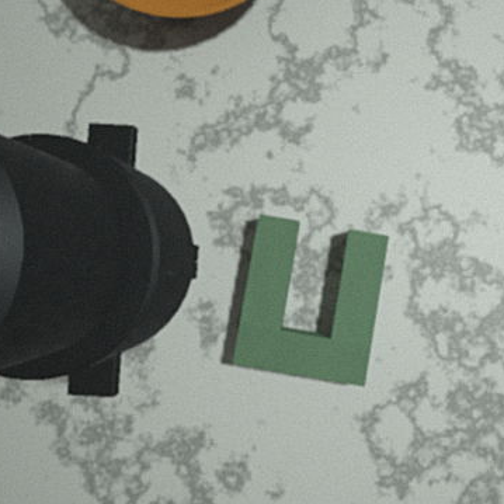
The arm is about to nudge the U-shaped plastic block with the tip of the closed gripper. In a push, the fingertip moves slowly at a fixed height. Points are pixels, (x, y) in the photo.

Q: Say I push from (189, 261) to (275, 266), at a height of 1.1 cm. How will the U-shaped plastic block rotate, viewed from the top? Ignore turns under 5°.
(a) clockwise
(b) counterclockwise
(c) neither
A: a
